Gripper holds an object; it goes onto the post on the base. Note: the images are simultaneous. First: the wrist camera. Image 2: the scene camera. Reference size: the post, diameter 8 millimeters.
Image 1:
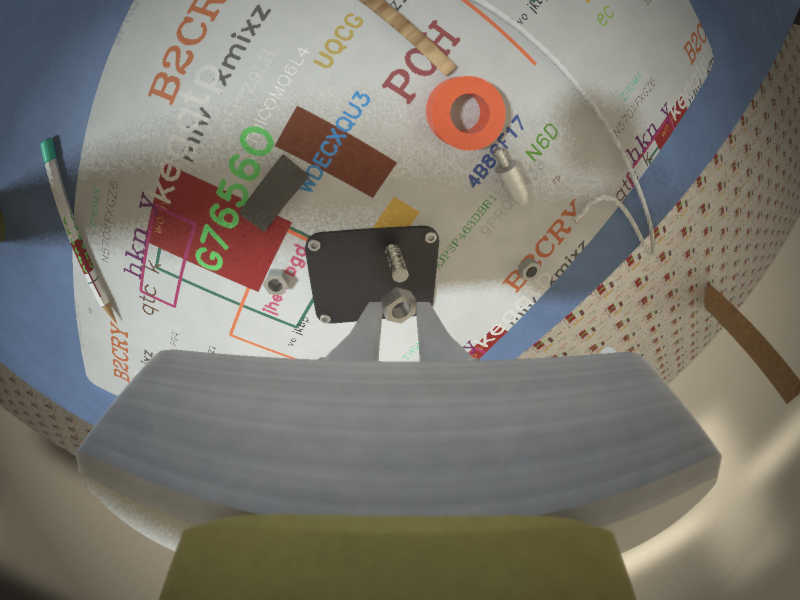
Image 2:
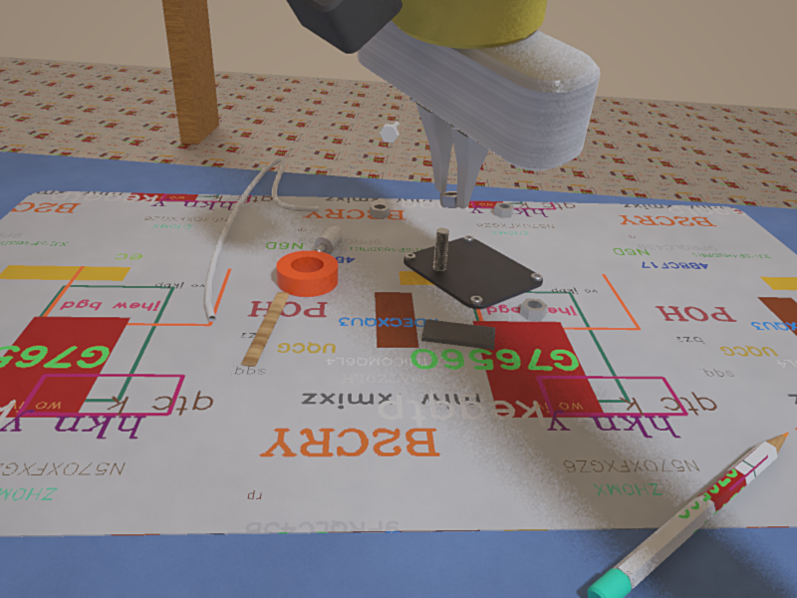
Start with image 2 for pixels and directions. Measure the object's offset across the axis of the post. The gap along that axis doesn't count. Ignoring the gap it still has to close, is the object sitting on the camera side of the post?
Yes
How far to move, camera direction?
3.0 mm away from the camera.
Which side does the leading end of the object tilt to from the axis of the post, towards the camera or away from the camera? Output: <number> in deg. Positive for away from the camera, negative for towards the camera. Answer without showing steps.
-9
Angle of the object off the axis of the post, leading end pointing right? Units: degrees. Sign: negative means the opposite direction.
6
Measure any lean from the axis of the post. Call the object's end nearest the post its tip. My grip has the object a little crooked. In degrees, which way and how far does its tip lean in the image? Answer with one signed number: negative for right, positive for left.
-6°
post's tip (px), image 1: (400, 275)
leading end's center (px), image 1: (395, 300)
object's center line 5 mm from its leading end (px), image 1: (400, 307)
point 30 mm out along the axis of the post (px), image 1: (413, 316)
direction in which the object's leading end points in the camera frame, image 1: [-0.35, -0.59, 0.73]
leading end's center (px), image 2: (452, 205)
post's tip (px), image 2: (442, 230)
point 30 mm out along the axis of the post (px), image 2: (447, 183)
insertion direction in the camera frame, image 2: [-0.05, 0.85, 0.52]
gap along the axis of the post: 17.7 mm
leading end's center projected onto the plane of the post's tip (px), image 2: (449, 233)
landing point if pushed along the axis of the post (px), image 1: (390, 278)
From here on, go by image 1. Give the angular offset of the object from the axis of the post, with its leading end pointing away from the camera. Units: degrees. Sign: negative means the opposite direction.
-4
